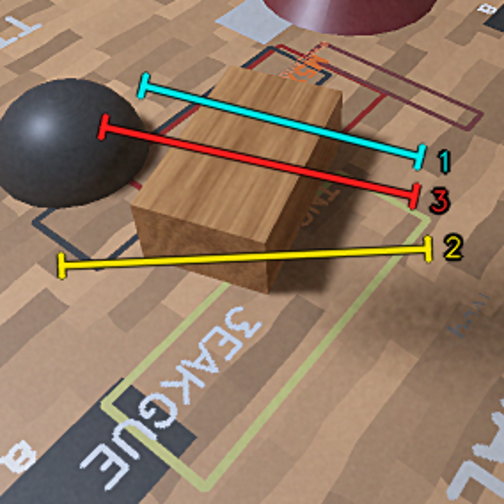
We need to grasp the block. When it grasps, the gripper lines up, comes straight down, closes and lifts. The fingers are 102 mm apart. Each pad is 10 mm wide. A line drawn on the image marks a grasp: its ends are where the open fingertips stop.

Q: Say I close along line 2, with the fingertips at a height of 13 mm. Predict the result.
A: It slips out as the fingers close.
